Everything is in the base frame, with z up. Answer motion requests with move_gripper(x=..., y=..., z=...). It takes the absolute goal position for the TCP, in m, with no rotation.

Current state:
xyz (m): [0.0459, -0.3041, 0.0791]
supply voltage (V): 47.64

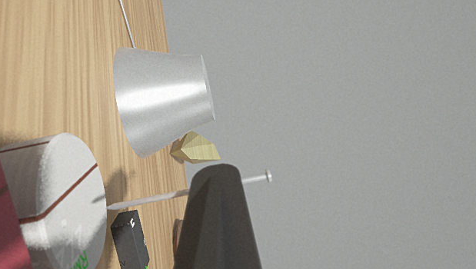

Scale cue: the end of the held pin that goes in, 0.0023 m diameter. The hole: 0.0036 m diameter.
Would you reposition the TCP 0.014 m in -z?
move_gripper(x=0.0459, y=-0.3041, z=0.0651)
